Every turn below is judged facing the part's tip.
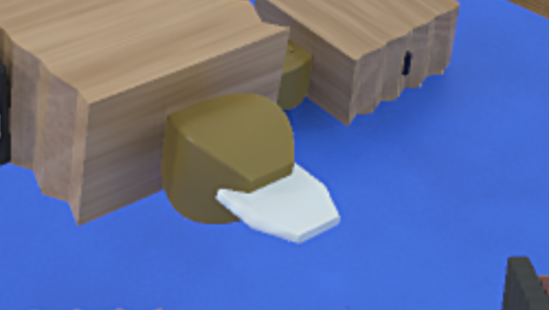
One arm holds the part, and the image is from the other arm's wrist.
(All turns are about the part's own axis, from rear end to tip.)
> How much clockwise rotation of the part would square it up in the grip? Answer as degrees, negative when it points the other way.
-7
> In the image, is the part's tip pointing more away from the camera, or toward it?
Toward
